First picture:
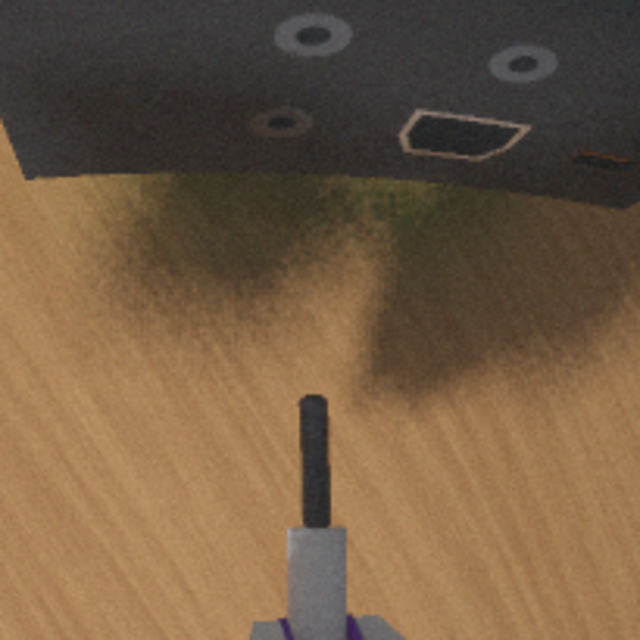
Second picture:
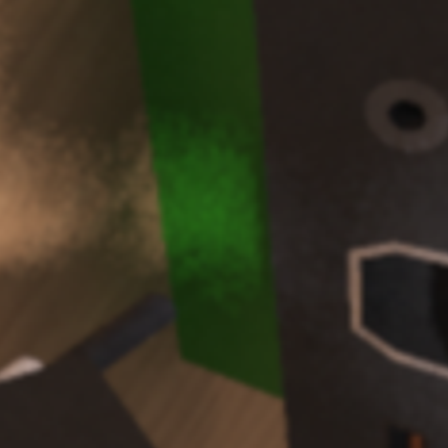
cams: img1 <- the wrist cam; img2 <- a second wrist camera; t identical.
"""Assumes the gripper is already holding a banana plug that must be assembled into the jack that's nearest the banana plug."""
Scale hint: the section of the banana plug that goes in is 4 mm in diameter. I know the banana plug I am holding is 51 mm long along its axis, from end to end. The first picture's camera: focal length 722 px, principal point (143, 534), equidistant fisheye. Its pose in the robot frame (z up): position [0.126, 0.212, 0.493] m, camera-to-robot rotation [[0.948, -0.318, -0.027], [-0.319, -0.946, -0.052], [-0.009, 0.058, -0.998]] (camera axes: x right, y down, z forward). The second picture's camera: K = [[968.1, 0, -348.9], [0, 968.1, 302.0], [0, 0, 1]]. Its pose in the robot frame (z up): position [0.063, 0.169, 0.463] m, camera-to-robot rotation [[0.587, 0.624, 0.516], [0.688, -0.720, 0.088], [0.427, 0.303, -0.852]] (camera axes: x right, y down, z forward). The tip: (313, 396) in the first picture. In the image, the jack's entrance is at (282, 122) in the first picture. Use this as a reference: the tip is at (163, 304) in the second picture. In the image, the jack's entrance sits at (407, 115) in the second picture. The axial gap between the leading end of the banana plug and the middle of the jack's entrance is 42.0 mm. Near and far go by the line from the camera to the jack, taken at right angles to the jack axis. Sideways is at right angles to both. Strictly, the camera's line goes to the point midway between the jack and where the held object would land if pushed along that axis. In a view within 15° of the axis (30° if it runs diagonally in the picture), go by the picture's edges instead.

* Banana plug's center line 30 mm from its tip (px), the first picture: (317, 615)
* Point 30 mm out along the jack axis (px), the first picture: (298, 311)
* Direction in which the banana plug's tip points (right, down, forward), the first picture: [-0.03, -1.00, -0.06]
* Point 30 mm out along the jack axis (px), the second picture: (234, 239)
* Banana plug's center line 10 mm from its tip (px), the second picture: (97, 351)
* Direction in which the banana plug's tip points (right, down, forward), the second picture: [0.83, -0.51, 0.24]
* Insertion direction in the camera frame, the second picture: [0.83, -0.51, 0.23]
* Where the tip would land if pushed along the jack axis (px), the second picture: (410, 126)
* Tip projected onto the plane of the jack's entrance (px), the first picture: (291, 122)

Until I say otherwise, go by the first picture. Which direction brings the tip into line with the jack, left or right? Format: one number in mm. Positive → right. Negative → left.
-1

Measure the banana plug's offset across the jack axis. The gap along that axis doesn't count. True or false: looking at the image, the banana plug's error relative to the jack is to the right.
True

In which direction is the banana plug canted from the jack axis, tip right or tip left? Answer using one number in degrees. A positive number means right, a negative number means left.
0

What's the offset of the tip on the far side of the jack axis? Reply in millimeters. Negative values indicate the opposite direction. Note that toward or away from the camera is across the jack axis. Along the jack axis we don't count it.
0
